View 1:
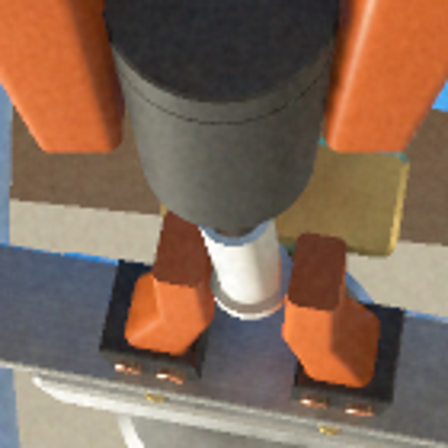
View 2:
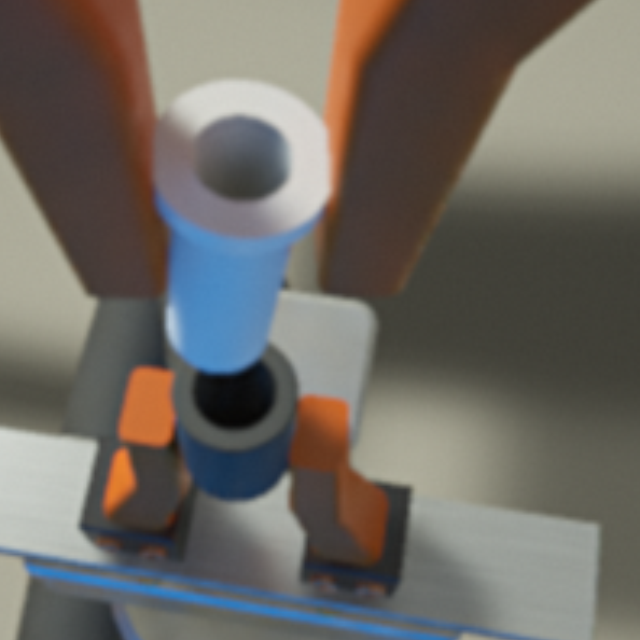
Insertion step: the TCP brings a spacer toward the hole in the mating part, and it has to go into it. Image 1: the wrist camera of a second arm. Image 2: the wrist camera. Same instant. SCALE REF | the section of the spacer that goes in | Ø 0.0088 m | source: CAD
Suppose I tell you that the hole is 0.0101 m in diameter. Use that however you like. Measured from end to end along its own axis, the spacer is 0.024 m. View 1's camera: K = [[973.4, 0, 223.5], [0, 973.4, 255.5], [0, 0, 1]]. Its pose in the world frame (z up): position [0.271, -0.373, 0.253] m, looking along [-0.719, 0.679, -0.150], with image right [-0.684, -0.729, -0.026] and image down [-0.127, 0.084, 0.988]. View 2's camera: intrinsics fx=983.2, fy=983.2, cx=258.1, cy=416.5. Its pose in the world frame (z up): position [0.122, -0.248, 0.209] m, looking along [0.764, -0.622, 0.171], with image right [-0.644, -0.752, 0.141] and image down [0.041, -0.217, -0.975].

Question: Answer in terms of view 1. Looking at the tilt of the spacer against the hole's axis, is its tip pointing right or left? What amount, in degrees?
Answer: left, 5 deg
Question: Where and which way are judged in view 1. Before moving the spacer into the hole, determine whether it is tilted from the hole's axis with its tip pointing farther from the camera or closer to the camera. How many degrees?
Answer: farther, 3 deg
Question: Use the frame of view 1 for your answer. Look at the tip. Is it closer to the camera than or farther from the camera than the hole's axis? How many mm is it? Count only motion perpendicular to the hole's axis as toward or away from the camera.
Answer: farther, 5.2 mm
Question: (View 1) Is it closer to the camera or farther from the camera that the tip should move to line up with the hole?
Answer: closer
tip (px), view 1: (234, 211)
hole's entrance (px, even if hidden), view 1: (228, 148)
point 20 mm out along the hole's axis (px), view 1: (232, 225)
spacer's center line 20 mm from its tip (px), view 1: (249, 268)
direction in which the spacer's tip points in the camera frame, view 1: [-0.11, -0.34, -0.93]
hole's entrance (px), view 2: (234, 390)
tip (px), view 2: (219, 325)
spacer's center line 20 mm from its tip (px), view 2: (237, 196)
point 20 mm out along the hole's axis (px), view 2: (230, 318)
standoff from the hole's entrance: 29.8 mm
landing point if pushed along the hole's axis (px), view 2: (227, 432)
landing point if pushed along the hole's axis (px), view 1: (230, 94)
